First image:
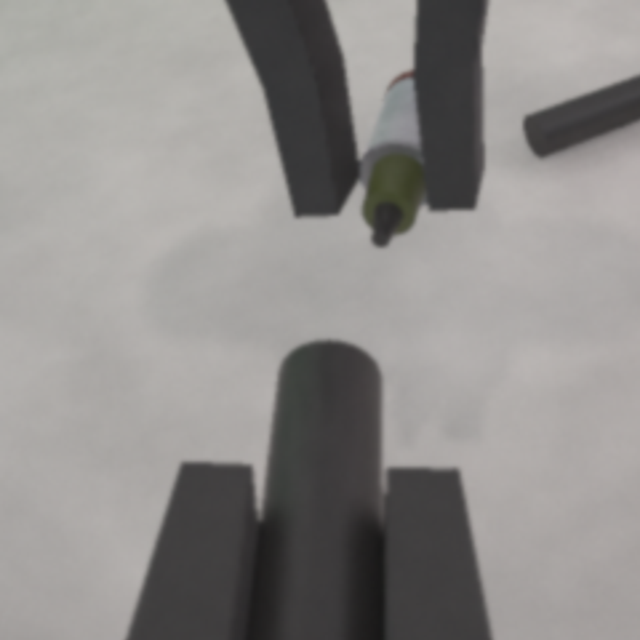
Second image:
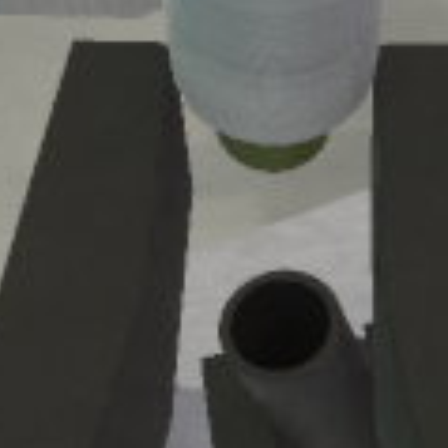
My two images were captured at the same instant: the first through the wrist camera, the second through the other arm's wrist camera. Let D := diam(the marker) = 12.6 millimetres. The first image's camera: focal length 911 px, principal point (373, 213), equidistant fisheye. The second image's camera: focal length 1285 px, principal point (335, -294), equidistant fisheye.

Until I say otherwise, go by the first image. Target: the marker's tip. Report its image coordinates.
(380, 240)

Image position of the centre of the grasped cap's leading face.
(329, 378)

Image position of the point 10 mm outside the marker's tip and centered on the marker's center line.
(370, 273)

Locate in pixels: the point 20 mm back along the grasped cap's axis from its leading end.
(324, 471)

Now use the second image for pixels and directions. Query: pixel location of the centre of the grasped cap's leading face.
(279, 324)

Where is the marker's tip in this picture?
(272, 156)

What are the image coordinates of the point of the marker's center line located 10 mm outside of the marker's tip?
(272, 193)

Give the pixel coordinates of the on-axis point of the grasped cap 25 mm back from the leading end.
(315, 384)

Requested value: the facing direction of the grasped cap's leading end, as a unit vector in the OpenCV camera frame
[-0.17, -0.75, -0.65]

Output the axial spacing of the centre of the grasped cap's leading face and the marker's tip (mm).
42.2

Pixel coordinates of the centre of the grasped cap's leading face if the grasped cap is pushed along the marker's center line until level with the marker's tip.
(282, 204)

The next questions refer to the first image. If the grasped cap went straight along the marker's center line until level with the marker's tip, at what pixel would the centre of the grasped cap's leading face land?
(381, 218)

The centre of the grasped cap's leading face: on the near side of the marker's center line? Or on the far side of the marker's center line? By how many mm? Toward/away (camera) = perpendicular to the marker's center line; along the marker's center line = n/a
5.4 mm to the near side

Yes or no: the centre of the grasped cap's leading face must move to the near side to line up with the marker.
No

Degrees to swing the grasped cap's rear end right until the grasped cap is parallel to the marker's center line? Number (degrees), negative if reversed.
-9.5

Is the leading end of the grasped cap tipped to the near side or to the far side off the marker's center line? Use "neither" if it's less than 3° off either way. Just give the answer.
Far side

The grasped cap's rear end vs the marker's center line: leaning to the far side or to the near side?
Near side

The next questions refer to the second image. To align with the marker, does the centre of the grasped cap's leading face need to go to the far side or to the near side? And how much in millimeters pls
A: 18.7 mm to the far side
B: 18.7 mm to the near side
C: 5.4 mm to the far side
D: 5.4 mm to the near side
C
